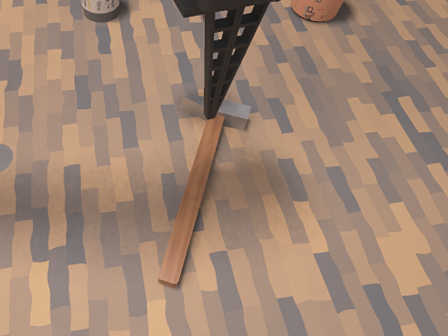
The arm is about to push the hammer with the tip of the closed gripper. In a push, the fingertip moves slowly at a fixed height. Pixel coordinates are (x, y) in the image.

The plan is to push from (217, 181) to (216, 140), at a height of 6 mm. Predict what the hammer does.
It slides, and turns clockwise by about 10° (seen from above).
